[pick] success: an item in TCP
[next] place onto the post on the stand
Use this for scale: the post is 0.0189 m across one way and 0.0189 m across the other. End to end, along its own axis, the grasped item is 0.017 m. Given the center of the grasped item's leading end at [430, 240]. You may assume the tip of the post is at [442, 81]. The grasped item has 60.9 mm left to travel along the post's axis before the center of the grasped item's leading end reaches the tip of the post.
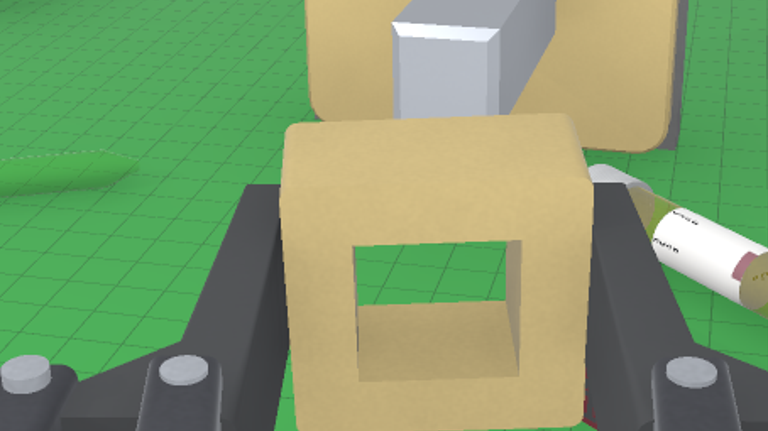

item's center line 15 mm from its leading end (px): [437, 304]
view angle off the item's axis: 32°
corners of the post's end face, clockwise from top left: [399, 35], [487, 41], [486, 126], [400, 119]
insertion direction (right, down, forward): [0.30, -0.39, 0.87]
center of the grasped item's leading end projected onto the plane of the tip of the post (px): [520, 83]
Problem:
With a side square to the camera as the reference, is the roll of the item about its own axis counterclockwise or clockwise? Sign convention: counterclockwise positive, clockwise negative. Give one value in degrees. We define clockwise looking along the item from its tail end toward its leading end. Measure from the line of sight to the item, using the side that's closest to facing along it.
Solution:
-4
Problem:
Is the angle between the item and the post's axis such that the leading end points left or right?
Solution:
left
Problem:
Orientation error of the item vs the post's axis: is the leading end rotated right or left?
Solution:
left
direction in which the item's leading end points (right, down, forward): [0.00, -0.48, 0.88]
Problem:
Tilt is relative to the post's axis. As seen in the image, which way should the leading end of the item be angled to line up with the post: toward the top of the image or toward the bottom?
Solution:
bottom
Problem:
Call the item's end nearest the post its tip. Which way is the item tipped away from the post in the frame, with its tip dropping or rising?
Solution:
rising
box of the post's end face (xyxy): [399, 35, 487, 126]
